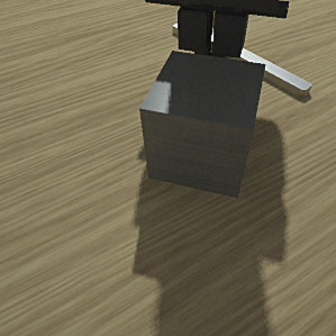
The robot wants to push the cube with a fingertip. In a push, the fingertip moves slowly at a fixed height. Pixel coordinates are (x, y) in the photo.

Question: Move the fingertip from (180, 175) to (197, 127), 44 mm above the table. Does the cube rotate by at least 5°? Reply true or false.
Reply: false
